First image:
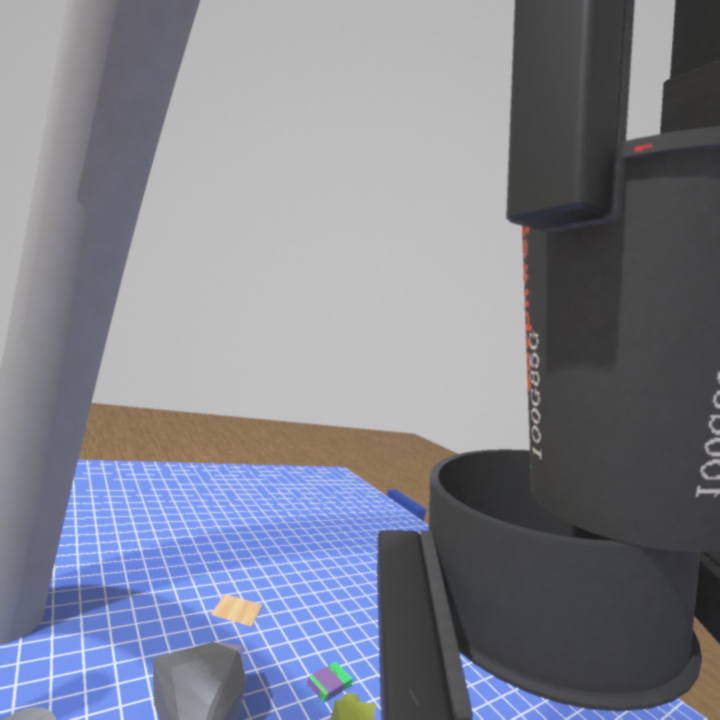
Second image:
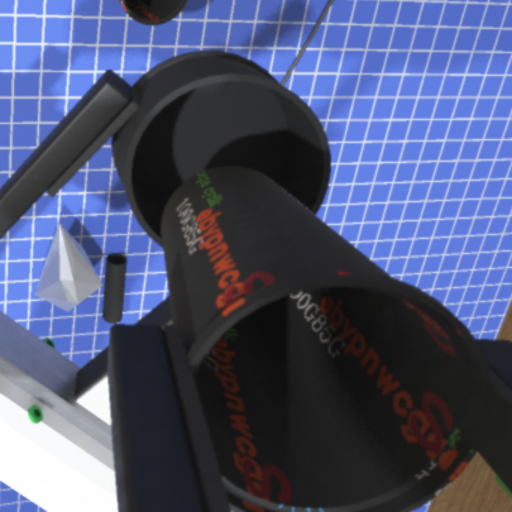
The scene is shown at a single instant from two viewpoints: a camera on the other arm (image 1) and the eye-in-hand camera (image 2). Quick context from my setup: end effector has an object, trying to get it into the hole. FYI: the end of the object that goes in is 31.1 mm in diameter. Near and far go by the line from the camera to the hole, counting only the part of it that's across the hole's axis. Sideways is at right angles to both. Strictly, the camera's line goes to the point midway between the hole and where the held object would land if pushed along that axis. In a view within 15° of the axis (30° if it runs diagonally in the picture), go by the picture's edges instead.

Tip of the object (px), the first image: [625, 504]
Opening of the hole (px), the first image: [550, 484]
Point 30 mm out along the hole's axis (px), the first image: [559, 334]
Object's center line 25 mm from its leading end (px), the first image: [637, 364]
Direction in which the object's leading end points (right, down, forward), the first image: [-0.02, 0.99, 0.10]
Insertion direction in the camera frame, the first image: [-0.01, 1.00, 0.09]
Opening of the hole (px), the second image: [226, 174]
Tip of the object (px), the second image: [226, 226]
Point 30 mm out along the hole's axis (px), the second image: [271, 237]
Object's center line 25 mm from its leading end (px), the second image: [260, 288]
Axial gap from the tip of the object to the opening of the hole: 0.3 mm
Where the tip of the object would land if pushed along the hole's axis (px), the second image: [225, 226]
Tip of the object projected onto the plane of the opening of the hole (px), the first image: [625, 506]

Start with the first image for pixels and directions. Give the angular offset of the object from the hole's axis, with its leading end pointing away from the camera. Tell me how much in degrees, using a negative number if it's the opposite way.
0.2

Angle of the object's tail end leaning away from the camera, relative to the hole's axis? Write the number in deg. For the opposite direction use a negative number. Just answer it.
-0.2

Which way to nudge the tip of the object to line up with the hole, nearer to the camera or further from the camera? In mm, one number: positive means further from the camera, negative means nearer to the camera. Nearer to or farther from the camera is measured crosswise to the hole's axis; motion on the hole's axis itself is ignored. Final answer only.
4.5

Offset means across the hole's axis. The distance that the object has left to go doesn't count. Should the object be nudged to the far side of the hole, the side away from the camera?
Yes
